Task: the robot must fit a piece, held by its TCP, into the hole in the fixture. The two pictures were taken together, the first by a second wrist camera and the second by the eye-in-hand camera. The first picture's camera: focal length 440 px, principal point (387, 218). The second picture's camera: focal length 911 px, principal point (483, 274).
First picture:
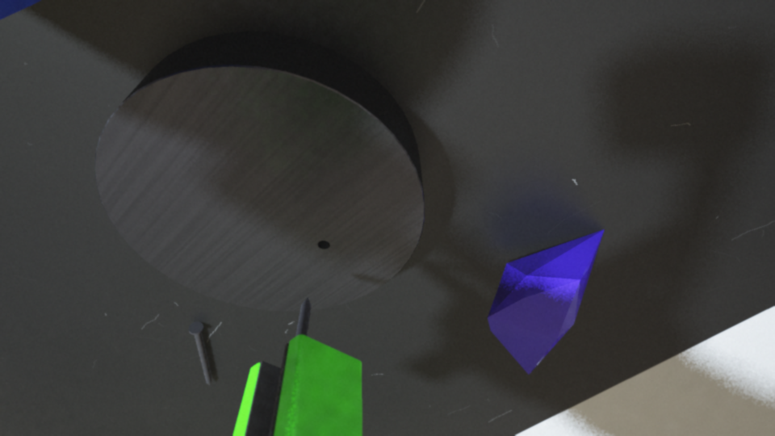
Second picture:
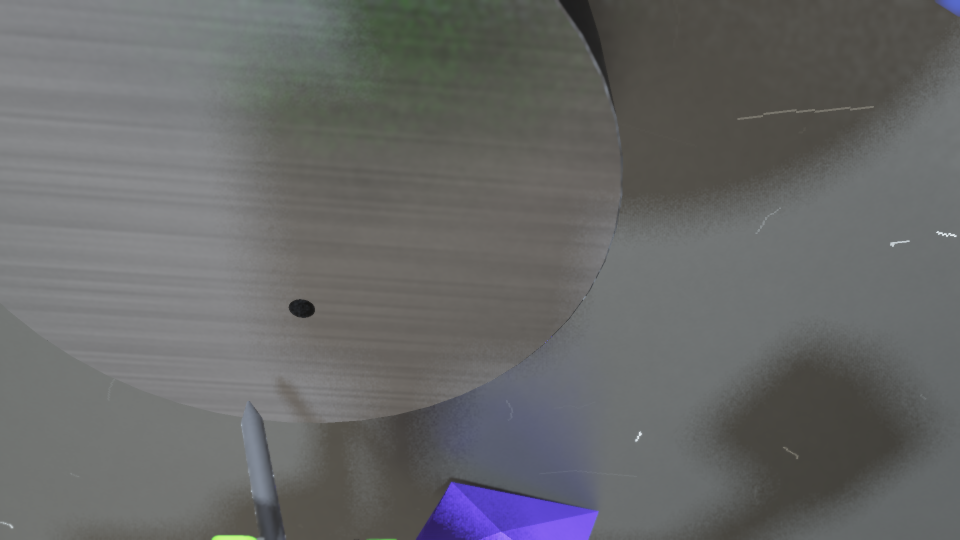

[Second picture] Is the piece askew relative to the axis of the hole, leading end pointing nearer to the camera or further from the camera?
Further

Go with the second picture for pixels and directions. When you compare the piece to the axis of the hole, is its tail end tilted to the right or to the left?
Right
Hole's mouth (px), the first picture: (323, 244)
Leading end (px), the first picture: (307, 297)
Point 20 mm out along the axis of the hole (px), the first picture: (316, 298)
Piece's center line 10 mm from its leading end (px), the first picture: (304, 319)
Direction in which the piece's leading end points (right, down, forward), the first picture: [-0.08, -0.38, 0.92]
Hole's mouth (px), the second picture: (301, 308)
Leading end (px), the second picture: (248, 402)
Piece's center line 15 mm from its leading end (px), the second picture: (262, 483)
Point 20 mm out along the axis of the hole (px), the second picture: (280, 420)
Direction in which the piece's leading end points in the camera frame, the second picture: [-0.32, -0.51, 0.80]
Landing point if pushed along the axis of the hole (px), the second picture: (270, 306)
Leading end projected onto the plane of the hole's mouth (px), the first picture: (314, 252)
